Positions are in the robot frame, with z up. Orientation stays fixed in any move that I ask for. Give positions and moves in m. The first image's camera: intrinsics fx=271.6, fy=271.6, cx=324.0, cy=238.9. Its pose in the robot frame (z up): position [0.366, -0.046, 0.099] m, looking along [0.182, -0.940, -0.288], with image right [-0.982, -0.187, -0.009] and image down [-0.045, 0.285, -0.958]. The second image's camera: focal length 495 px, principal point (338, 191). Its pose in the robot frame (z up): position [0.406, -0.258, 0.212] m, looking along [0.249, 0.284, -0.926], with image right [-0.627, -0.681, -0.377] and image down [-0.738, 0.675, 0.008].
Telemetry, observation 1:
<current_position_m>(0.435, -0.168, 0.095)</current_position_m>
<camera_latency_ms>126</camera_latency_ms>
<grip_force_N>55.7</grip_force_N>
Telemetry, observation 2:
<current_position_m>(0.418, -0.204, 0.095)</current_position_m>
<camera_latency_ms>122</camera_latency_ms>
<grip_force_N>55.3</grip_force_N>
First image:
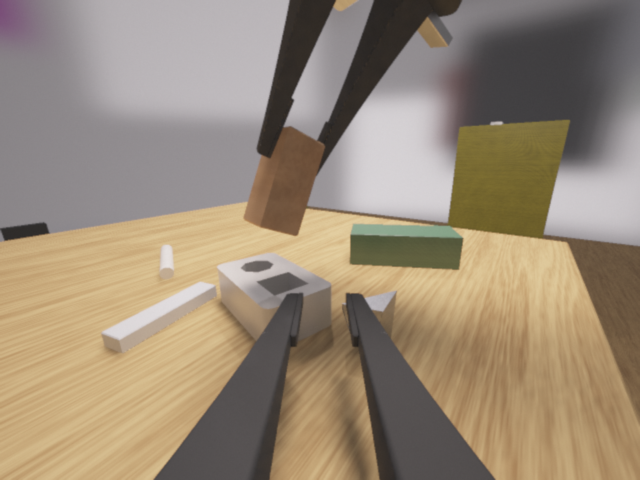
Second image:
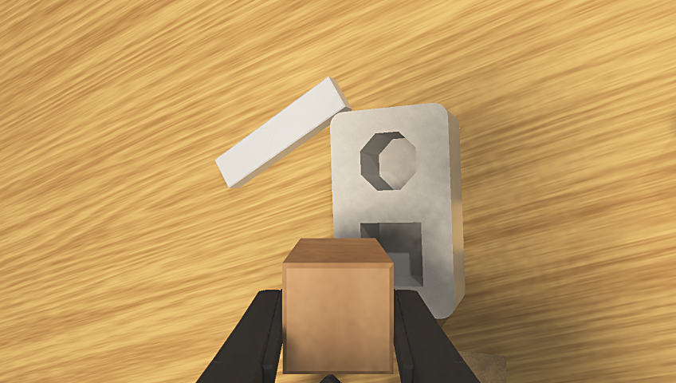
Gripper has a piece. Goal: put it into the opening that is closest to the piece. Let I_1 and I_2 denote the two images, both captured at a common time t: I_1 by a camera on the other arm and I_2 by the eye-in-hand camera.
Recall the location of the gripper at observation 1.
(0.435, -0.168, 0.095)
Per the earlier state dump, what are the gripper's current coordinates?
(0.418, -0.204, 0.095)
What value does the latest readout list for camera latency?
122 ms
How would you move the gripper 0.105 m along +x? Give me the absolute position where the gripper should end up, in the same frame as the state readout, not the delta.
(0.523, -0.204, 0.095)
